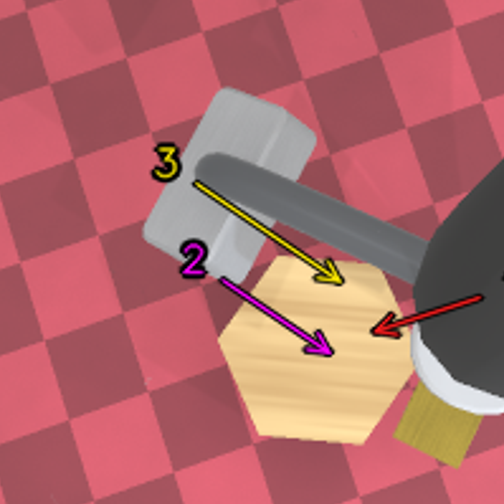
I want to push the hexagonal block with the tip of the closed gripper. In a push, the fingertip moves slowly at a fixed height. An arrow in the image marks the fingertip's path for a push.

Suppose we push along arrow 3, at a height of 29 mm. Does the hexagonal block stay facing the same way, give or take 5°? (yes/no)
no

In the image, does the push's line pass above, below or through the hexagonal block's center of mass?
Above it

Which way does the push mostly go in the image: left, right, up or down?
right
